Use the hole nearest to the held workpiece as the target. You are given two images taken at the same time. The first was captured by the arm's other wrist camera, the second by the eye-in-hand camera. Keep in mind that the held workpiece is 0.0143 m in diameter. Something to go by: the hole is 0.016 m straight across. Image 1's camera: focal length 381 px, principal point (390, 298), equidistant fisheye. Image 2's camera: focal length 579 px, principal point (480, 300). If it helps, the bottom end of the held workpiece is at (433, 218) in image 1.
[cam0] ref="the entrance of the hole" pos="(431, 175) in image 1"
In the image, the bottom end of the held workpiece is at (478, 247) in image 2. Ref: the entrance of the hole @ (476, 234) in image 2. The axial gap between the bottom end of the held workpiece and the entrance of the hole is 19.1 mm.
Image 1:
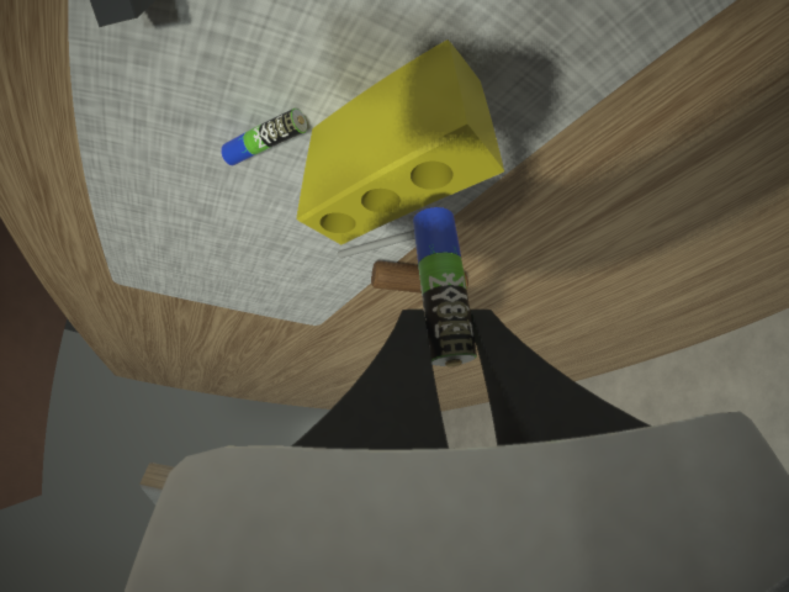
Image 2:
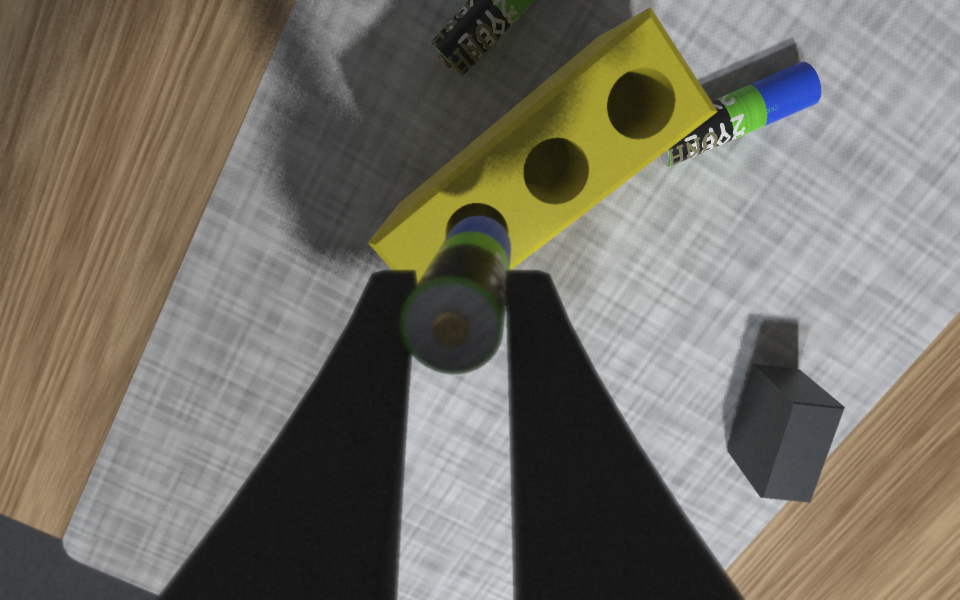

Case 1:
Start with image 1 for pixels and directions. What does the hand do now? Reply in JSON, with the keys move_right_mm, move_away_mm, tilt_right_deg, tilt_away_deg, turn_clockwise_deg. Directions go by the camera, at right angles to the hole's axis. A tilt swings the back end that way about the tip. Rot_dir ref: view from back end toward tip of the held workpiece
{"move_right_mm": 0.6, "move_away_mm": -1.1, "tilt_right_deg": -4, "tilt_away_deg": -1, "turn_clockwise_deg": 0}
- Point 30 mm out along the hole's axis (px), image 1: (437, 243)
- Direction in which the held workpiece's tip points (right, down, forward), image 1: [-0.07, -0.92, 0.39]
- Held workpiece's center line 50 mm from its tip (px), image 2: (451, 328)
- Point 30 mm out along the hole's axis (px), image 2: (476, 266)
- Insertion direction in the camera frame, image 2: [0.00, -0.32, 0.95]
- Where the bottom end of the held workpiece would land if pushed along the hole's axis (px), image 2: (478, 229)
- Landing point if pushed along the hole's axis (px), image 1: (430, 177)
